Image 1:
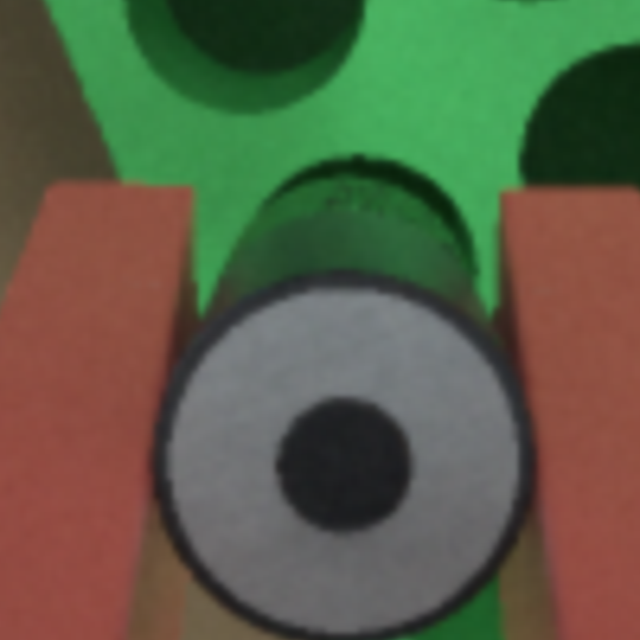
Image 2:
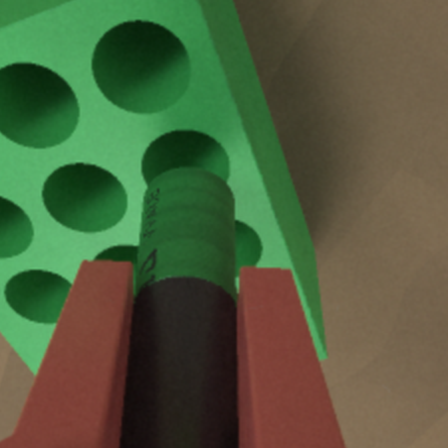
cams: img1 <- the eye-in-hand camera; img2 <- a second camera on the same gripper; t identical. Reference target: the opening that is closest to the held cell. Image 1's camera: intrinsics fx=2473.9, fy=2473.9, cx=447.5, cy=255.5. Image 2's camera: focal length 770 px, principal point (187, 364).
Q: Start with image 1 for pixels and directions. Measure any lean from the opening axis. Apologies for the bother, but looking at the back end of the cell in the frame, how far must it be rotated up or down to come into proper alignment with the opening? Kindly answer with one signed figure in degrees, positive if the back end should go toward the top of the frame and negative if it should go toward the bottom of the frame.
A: -3°

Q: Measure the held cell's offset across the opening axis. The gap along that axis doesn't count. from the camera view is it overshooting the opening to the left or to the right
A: to the left

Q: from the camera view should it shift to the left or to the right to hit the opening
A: to the right
